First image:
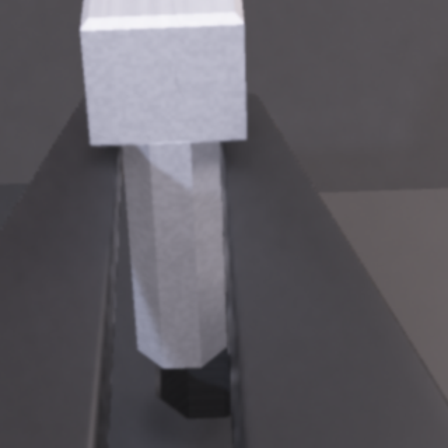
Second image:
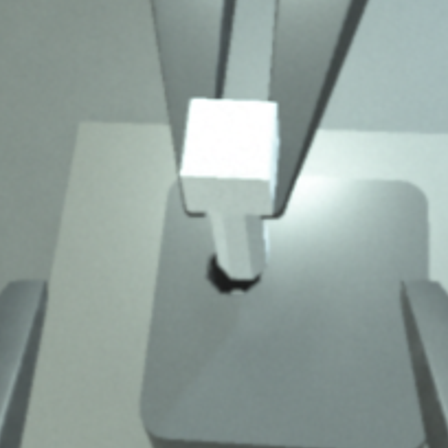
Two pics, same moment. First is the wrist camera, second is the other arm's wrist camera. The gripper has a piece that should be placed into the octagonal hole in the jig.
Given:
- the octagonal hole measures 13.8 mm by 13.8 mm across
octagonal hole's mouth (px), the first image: [205, 378]
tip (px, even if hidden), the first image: [182, 337]
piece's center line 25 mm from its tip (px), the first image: [174, 203]
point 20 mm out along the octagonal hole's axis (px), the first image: [202, 277]
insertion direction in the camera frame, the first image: [0.04, 0.89, 0.46]
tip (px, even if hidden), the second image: [244, 257]
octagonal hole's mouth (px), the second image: [234, 269]
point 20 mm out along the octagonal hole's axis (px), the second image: [228, 235]
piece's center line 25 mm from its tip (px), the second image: [238, 212]
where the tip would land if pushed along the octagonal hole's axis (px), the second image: [246, 270]
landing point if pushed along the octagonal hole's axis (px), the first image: [184, 377]
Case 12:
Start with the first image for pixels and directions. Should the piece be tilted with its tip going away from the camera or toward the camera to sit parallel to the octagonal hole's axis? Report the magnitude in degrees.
0°
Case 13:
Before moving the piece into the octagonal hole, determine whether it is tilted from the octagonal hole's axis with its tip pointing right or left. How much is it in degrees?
0°
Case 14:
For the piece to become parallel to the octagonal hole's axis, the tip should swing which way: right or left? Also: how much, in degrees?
0°
